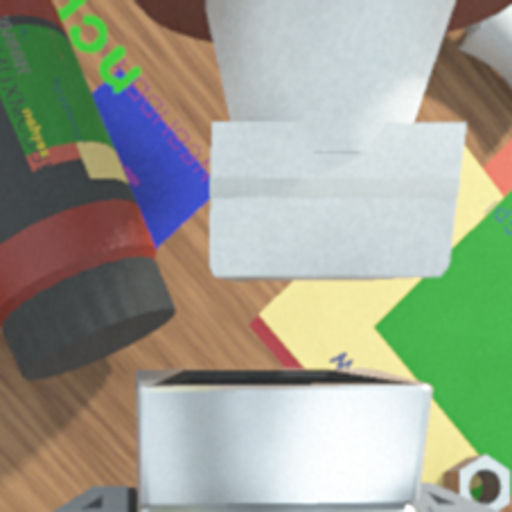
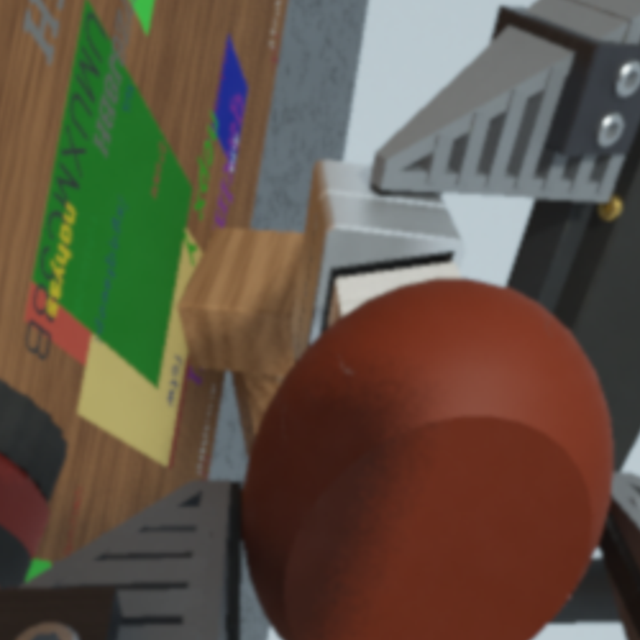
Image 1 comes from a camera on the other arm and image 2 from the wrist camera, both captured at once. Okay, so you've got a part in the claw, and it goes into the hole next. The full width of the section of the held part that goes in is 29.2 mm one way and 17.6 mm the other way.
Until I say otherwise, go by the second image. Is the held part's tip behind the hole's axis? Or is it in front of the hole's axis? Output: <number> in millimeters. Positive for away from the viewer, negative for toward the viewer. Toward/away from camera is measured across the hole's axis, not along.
-5.9
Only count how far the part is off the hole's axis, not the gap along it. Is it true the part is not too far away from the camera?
Yes
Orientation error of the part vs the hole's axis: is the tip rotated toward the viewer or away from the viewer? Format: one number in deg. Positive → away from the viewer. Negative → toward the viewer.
0
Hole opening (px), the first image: (269, 376)
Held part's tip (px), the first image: (311, 279)
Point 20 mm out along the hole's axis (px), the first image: (277, 214)
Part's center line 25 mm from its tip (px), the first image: (325, 58)
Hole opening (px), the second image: (376, 332)
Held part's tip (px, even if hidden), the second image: (378, 338)
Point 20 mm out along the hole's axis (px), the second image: (391, 393)
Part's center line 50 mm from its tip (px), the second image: (426, 549)
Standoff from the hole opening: 12.4 mm
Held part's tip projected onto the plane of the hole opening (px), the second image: (369, 303)
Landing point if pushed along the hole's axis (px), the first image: (305, 374)
